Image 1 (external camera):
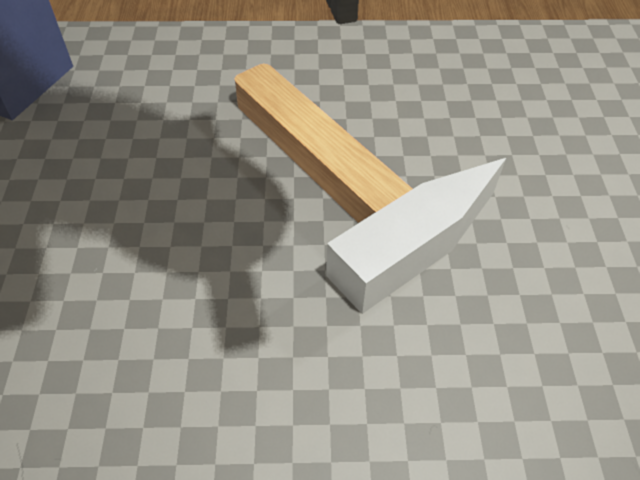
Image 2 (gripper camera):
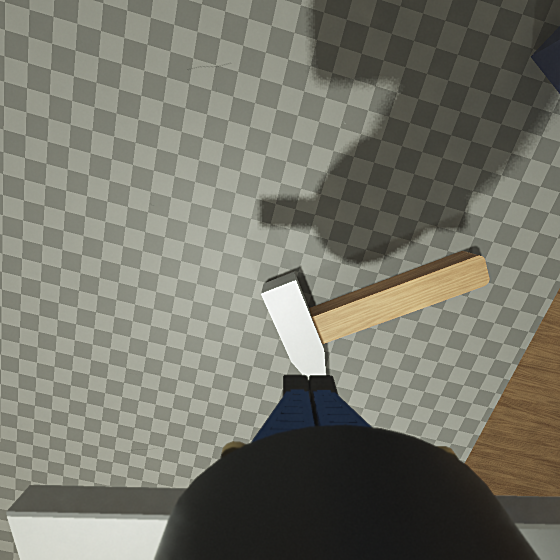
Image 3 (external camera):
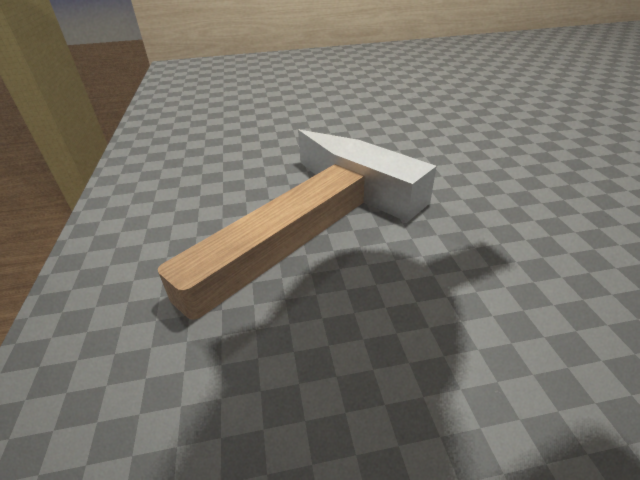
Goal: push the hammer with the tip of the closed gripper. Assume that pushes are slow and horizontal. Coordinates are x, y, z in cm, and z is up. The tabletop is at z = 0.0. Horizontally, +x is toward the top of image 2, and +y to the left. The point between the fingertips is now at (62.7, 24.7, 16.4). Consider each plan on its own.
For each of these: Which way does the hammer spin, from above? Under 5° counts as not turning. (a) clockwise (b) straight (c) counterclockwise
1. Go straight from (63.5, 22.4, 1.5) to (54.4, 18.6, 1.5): a
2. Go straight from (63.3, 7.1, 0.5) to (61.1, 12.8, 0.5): b
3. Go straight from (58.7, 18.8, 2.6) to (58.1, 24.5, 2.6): b
